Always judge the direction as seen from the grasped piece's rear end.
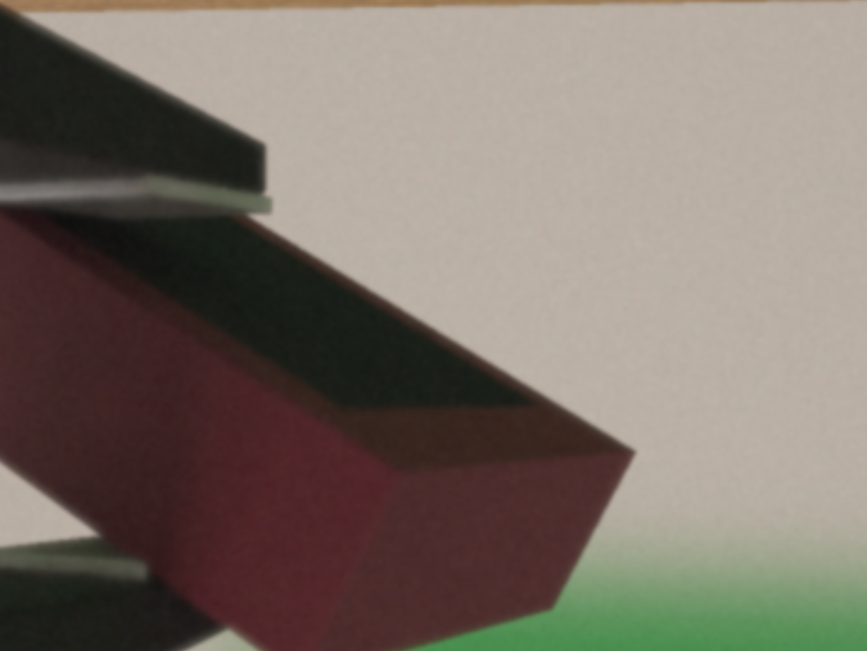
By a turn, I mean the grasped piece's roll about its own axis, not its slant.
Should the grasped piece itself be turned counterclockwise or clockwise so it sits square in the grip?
counterclockwise
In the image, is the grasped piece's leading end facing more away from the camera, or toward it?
away
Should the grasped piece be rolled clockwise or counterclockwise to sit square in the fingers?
counterclockwise
